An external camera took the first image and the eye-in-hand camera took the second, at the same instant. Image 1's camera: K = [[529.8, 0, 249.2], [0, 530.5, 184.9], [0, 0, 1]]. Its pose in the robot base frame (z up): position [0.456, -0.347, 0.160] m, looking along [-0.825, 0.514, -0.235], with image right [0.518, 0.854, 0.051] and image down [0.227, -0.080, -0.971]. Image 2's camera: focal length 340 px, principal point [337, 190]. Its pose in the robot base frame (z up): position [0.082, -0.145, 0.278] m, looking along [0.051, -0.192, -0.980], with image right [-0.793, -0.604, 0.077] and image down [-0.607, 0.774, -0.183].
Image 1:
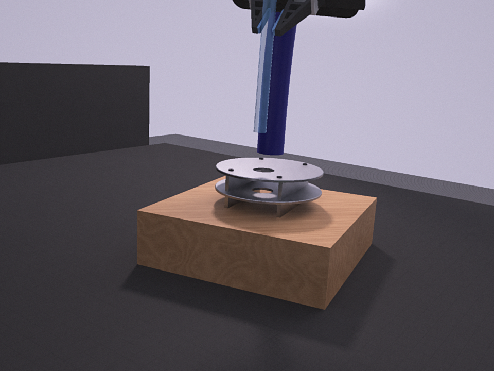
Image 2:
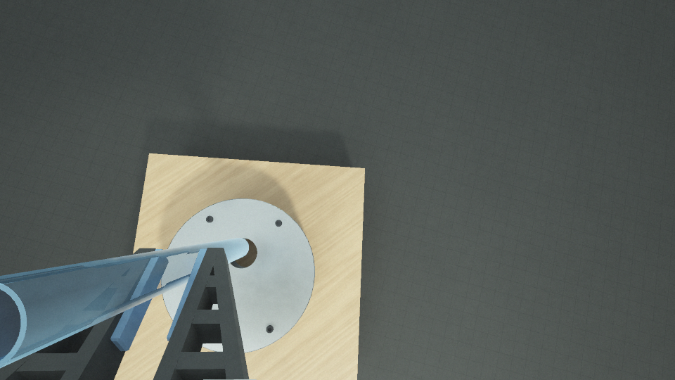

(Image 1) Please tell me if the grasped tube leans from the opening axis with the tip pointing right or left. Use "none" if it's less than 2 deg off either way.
none
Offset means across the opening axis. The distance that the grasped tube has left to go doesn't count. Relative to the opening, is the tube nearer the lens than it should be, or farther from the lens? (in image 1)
Nearer
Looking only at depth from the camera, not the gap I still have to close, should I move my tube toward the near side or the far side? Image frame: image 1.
Toward the far side.
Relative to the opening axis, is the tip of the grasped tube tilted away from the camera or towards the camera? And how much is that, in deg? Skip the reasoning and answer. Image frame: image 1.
Towards, 4 deg
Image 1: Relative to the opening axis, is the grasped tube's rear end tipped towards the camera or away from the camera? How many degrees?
Away, 4 deg
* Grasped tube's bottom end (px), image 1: [259, 132]
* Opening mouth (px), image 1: [263, 170]
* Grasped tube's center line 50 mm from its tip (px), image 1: [264, 66]
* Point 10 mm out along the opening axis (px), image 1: [264, 157]
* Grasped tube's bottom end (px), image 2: [238, 247]
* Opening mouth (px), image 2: [242, 253]
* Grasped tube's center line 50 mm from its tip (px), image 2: [209, 256]
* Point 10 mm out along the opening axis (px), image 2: [238, 253]
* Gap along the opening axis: 29.8 mm
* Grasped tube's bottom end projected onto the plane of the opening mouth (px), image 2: [249, 248]
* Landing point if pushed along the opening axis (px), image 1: [257, 169]
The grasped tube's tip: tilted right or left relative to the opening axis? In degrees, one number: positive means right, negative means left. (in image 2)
0
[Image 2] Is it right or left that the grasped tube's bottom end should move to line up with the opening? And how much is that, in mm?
Left, 4.1 mm
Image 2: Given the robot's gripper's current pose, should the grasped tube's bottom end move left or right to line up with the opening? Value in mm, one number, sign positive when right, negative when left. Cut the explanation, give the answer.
-4.1
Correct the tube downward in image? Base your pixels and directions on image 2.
Yes
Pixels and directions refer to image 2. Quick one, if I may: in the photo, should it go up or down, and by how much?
Down, 2.6 mm
